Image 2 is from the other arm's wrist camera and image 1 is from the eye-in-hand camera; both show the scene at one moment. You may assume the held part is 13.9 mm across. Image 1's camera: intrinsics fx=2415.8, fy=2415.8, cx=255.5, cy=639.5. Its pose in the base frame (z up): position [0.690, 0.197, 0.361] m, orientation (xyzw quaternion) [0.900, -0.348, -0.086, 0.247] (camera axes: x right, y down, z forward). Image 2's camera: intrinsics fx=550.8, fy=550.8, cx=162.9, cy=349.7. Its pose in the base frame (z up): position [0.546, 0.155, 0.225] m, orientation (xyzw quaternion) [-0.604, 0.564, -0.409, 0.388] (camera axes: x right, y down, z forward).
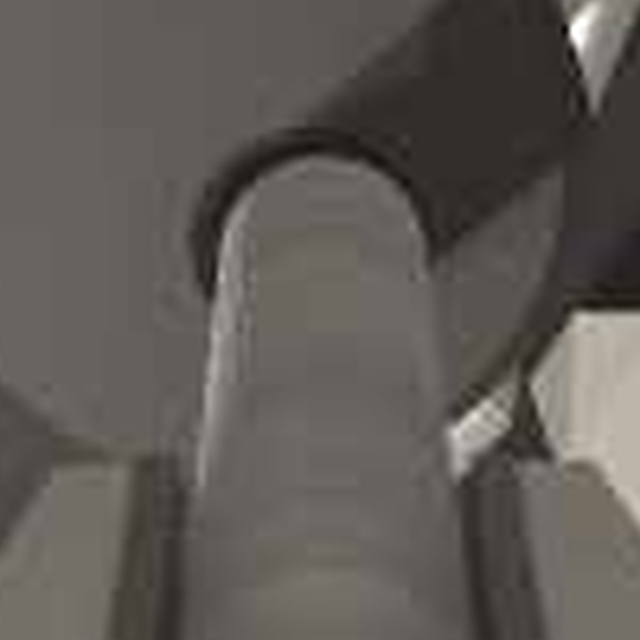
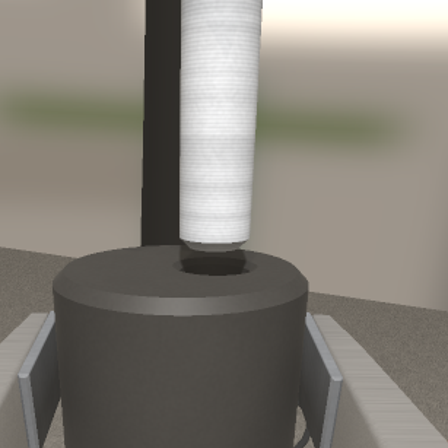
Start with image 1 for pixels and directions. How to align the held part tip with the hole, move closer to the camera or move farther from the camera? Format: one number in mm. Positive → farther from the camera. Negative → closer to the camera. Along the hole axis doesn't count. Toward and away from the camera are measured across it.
1.0
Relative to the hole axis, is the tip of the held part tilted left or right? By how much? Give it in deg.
0 degrees
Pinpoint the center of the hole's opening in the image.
[309, 244]
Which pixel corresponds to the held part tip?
[322, 246]
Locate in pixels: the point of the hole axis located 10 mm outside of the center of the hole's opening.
[309, 292]
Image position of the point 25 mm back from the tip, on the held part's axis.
[324, 381]
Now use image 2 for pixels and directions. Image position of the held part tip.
[214, 246]
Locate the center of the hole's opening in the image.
[214, 265]
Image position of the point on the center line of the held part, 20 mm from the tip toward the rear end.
[217, 139]
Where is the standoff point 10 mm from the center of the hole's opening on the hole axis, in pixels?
[216, 214]
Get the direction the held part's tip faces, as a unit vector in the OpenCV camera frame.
[0.00, 0.93, 0.36]
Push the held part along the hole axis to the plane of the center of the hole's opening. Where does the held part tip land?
[213, 264]
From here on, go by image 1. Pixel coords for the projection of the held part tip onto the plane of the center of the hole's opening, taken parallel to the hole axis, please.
[322, 230]
